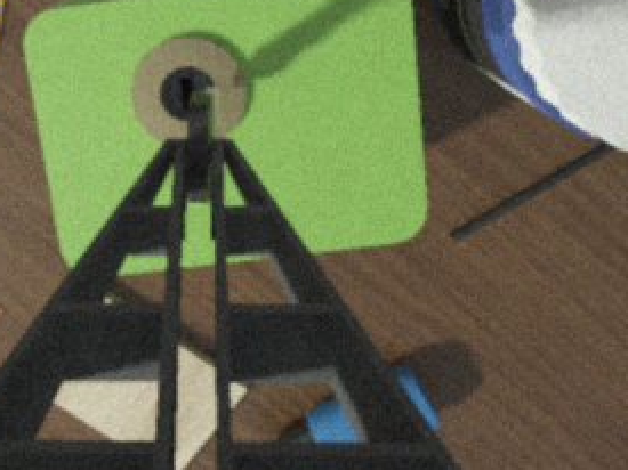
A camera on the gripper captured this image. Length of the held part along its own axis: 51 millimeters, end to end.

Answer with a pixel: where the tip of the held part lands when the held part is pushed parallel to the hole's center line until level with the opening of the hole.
(213, 97)

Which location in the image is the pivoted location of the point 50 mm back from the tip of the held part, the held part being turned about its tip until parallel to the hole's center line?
(213, 165)

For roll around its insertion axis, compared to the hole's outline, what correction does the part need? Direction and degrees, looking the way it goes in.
Counterclockwise 7°

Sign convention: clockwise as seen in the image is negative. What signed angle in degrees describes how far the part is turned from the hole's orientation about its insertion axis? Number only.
-7

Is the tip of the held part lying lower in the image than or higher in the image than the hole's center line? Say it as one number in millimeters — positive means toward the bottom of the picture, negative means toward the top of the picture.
1

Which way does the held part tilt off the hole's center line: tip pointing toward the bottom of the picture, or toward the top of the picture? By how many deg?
Down, 1°

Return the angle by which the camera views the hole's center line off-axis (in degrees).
13°

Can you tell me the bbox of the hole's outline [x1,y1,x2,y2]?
[178, 76, 197, 111]

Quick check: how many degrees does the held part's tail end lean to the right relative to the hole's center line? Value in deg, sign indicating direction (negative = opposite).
-3

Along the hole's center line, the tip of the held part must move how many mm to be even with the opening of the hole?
Can't tell exactly when looking along the axis: probably 0 to 10 mm. A side view would help.

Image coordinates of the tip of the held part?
(213, 101)

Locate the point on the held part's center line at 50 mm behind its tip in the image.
(197, 158)

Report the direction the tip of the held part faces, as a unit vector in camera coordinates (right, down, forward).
[0.09, -0.22, 0.97]
